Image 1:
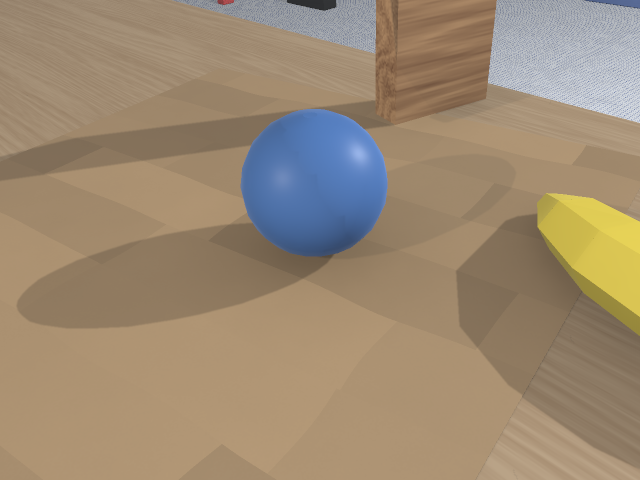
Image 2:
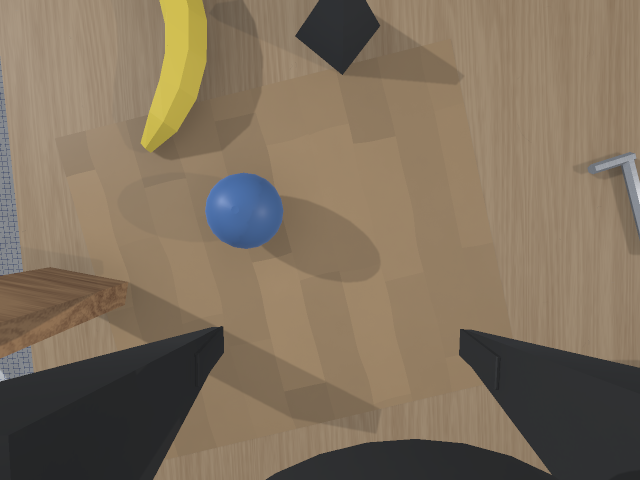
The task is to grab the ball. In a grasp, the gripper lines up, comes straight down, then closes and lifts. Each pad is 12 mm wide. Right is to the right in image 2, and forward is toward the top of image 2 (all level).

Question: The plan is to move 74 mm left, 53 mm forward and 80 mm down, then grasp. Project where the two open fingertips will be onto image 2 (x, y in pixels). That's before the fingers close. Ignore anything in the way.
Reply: (149, 216) and (296, 218)

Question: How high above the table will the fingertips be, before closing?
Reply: 46 mm

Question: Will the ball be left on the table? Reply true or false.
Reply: true

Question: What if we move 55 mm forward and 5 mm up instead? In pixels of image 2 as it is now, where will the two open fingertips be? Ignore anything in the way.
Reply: (217, 208) and (468, 211)

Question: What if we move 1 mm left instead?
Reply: (220, 339) and (455, 341)

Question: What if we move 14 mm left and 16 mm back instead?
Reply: (191, 375) and (425, 378)

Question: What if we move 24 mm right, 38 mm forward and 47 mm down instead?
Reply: (291, 240) and (464, 242)
